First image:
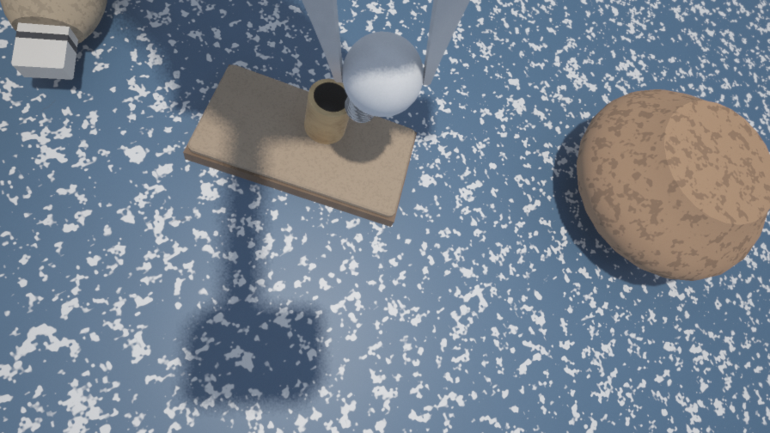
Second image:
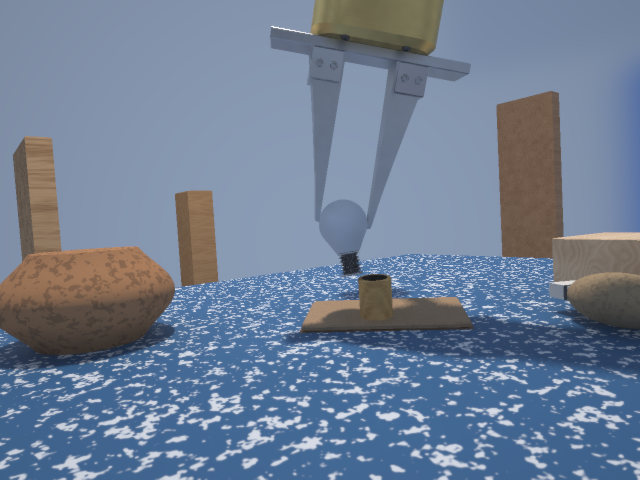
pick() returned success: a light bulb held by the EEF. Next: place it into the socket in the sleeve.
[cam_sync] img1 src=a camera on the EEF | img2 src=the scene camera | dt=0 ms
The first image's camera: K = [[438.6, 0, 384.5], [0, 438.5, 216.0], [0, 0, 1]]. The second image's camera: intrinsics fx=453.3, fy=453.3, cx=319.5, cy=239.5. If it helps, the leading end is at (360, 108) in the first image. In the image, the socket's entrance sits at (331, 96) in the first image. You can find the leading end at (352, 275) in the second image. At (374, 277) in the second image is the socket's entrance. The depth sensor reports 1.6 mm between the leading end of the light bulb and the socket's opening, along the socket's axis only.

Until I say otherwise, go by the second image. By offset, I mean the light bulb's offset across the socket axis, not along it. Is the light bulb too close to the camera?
No.
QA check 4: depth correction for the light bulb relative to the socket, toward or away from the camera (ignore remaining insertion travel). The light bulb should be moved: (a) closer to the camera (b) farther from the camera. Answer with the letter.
a
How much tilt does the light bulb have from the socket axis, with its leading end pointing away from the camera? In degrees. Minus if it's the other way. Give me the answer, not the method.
-11
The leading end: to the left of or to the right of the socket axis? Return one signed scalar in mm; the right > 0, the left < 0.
-13.0
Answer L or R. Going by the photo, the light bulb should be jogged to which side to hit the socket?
R
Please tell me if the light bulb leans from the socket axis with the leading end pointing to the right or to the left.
right
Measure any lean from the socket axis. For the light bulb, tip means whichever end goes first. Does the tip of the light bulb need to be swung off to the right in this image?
No.
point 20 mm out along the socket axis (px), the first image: (338, 65)
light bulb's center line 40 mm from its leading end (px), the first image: (390, 64)
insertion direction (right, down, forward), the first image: [-0.24, 0.36, 0.90]
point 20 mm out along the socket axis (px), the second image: (372, 244)
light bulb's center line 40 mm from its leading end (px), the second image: (340, 209)
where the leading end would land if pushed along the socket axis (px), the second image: (352, 277)
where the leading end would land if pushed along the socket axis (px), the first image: (359, 110)
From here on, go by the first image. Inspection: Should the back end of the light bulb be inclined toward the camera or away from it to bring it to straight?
The back end should be inclined 11° away from the camera.
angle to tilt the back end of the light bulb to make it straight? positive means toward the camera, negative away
-11°
